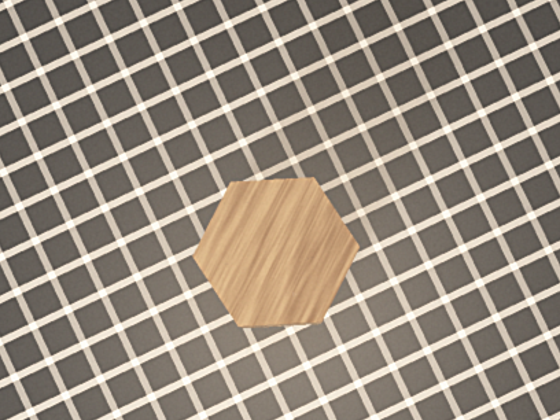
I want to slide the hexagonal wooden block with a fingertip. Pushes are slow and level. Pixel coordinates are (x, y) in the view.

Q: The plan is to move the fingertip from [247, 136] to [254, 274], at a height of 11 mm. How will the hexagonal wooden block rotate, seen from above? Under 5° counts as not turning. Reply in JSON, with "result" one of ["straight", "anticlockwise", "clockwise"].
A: {"result": "anticlockwise"}
